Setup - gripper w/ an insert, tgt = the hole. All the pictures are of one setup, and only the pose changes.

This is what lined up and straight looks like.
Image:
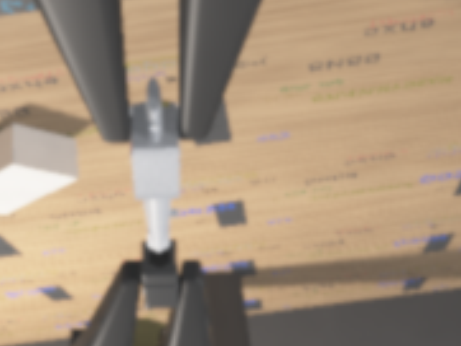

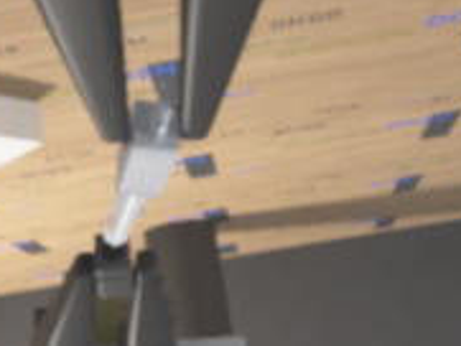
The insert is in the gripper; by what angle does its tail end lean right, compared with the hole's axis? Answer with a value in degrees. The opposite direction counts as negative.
12
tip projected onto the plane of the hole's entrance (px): [117, 250]
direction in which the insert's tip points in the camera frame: [-0.20, 0.51, 0.84]

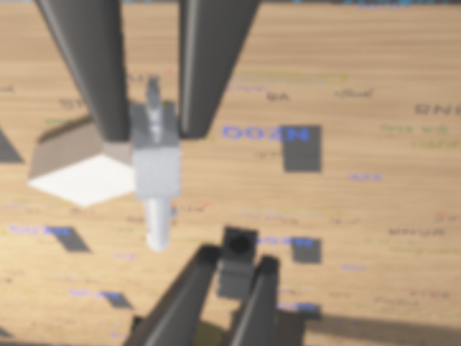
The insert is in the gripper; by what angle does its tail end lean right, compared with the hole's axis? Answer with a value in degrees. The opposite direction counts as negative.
0
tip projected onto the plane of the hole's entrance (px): [158, 248]
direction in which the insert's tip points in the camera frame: [0.01, 0.54, 0.84]

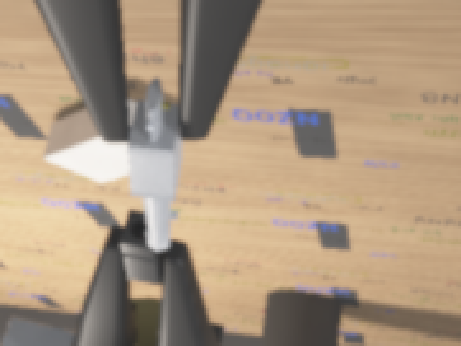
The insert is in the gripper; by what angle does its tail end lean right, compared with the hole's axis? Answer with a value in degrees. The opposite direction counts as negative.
3
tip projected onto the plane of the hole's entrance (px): [160, 248]
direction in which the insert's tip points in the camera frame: [0.01, 0.54, 0.84]

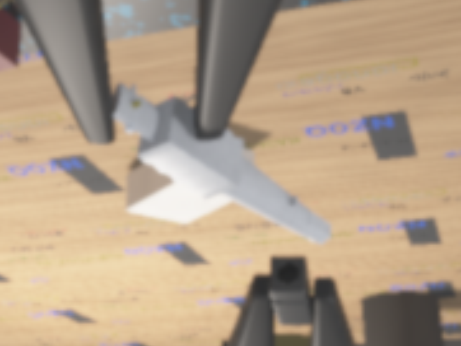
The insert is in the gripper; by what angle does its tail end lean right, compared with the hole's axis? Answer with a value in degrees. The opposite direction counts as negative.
-32
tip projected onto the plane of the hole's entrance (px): [328, 274]
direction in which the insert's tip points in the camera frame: [0.70, 0.46, 0.55]

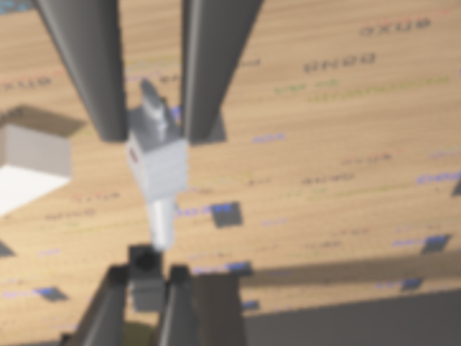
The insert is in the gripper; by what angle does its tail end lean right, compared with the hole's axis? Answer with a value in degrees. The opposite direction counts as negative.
-1
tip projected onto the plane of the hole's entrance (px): [163, 253]
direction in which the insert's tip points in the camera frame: [0.03, 0.54, 0.84]

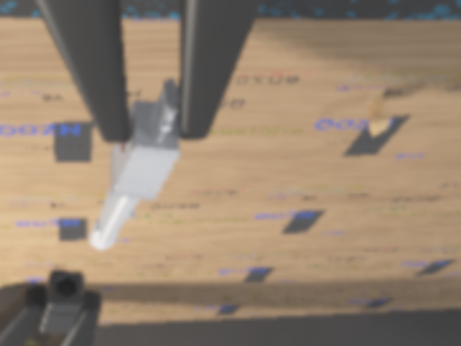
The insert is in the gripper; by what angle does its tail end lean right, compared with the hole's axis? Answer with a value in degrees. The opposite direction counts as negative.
2
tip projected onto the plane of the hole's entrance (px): [81, 288]
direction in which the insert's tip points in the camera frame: [-0.26, 0.53, 0.81]

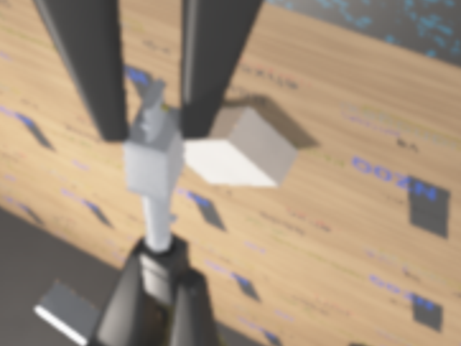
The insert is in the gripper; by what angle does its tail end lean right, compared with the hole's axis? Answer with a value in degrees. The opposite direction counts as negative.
2
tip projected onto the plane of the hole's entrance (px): [161, 261]
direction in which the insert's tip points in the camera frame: [0.01, 0.54, 0.84]
